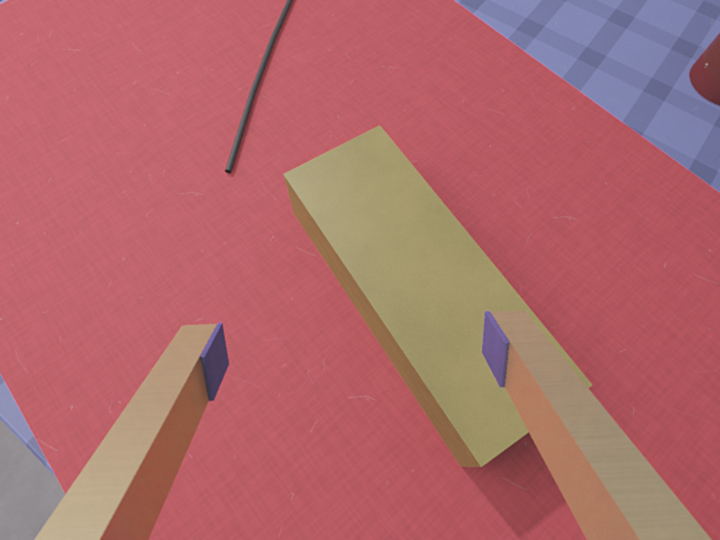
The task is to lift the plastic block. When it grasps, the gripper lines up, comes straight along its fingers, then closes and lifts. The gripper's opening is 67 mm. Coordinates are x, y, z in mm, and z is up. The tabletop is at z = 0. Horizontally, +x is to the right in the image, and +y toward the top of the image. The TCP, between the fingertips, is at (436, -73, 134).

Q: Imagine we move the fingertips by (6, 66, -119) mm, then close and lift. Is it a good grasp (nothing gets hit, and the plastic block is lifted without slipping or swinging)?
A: No.

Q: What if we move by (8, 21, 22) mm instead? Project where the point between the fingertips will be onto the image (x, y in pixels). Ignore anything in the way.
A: (389, 225)

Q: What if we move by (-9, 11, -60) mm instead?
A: (334, 350)
